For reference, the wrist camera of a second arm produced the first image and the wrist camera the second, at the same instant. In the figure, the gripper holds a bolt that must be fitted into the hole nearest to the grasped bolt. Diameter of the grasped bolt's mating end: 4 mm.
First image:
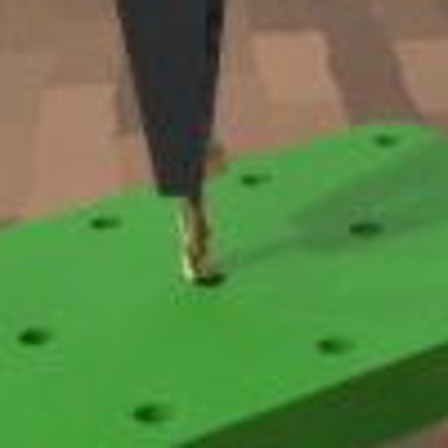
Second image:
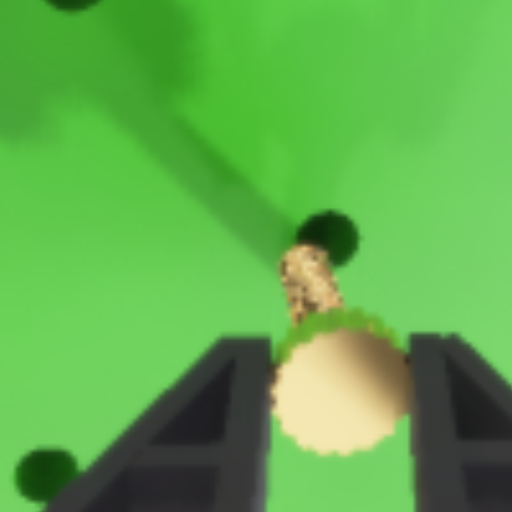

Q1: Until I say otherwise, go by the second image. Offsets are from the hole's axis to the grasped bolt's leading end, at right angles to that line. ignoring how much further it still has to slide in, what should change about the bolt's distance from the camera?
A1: make it closer

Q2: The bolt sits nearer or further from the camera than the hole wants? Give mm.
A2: Further, 1.3 mm.

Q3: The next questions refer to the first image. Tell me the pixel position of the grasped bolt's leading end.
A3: (198, 273)

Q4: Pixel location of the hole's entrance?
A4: (211, 279)

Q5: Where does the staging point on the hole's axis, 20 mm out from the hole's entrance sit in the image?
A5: (202, 143)

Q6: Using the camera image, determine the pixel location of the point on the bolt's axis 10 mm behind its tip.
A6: (194, 207)

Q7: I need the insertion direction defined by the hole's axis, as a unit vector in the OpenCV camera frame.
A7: [0.03, 0.84, 0.54]

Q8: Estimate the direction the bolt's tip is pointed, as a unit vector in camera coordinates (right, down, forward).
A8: [0.03, 0.84, 0.54]

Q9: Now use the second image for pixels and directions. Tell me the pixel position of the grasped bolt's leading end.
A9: (303, 267)

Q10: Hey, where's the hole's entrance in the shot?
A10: (327, 241)

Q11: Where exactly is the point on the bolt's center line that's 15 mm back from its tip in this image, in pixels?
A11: (336, 368)

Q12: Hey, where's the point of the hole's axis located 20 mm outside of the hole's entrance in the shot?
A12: (377, 377)

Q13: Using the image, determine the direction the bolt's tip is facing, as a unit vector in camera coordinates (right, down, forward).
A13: [-0.20, -0.30, 0.93]

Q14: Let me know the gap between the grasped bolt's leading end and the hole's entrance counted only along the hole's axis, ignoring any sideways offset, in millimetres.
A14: 0.1 mm

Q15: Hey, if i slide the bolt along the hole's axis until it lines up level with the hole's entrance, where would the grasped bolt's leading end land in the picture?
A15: (303, 266)

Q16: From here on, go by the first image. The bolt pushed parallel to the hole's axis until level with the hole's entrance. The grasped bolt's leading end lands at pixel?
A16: (199, 274)

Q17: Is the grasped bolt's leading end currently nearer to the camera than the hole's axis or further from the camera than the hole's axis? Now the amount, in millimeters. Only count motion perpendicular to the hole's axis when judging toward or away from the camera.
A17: Further, 2.1 mm
